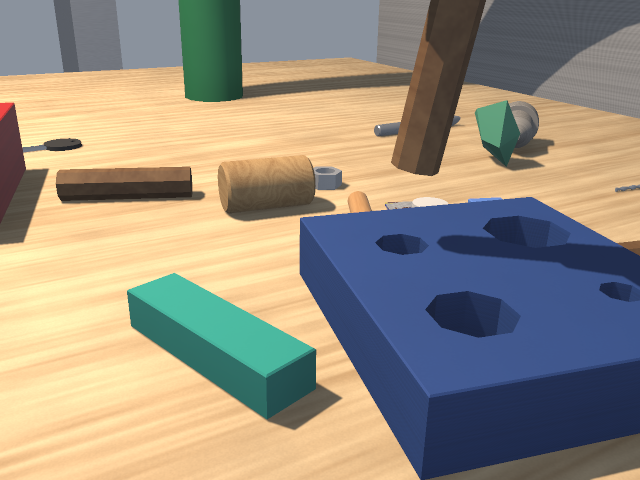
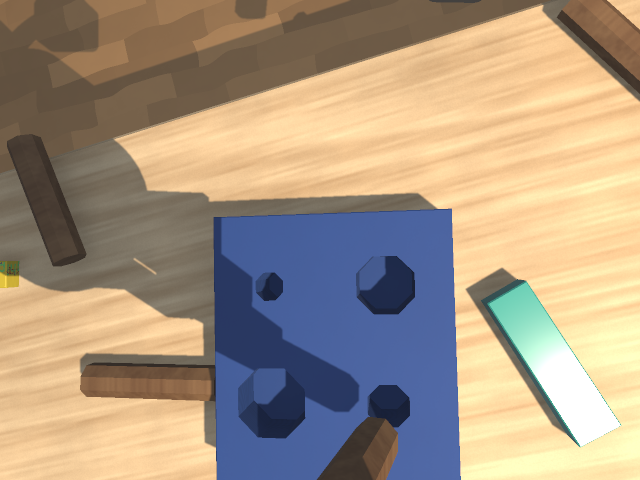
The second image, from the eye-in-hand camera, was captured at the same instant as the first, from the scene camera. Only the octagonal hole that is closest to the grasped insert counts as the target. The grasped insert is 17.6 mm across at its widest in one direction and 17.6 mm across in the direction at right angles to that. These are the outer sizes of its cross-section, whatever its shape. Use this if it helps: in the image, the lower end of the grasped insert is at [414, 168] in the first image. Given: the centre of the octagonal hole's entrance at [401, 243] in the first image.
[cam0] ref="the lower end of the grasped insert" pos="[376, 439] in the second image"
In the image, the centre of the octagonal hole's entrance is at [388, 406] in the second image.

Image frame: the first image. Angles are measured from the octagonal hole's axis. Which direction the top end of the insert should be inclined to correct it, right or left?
It should be inclined to the left.
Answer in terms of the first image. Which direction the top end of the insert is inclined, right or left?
It is inclined to the right.
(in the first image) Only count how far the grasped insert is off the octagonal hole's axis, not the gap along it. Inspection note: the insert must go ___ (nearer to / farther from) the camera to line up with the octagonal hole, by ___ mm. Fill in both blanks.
Nearer to, 5.9 mm
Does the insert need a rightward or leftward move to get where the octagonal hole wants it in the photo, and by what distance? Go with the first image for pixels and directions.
Leftward, 2.8 mm
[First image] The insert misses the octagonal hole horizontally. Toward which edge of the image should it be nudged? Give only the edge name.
left
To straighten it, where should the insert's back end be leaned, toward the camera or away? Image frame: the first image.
It should be leaned toward the camera.
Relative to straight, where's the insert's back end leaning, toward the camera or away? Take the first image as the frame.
It's leaning away from the camera.
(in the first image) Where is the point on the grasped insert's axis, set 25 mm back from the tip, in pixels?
[430, 105]
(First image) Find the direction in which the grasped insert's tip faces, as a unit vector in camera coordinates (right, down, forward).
[-0.19, 0.91, 0.37]
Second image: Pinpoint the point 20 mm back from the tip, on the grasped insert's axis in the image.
[366, 457]
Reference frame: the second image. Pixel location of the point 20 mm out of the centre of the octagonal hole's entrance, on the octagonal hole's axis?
[388, 420]
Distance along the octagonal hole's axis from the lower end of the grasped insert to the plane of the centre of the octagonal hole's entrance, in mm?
30.2 mm
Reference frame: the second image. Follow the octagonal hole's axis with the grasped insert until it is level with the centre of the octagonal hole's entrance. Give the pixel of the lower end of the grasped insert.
[378, 414]
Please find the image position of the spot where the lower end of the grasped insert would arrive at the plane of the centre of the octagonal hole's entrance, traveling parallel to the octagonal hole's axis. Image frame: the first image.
[409, 238]
